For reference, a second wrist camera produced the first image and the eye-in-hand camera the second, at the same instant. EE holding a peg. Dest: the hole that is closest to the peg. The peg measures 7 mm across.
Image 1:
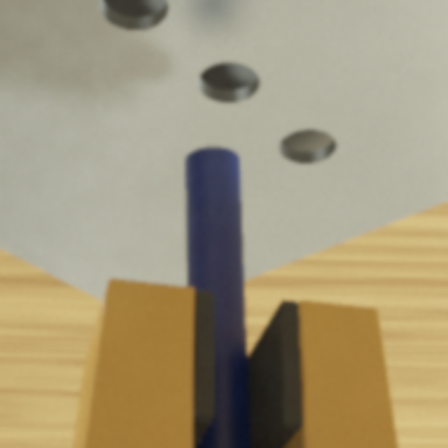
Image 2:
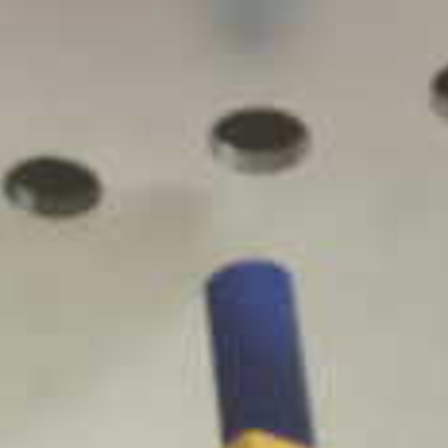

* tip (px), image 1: [212, 160]
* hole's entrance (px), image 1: [228, 83]
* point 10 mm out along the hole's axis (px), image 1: [228, 146]
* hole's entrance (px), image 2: [259, 142]
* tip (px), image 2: [248, 286]
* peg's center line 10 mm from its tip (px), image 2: [262, 399]
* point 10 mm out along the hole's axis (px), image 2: [259, 247]
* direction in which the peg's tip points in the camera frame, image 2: [-0.11, -0.90, 0.43]
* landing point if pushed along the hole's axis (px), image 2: [249, 157]
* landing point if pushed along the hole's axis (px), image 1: [213, 82]
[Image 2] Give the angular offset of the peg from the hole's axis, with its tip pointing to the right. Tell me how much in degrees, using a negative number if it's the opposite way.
-6
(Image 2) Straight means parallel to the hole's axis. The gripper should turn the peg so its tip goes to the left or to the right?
So the tip goes to the right.
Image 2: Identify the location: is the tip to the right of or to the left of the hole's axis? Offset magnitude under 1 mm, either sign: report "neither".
neither
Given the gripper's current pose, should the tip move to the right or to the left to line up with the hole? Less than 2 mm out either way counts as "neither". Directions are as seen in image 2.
neither
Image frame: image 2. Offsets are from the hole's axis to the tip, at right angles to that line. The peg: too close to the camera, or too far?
Too far
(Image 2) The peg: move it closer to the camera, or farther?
Closer
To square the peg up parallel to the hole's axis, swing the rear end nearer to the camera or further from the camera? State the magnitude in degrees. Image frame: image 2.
1 degree nearer
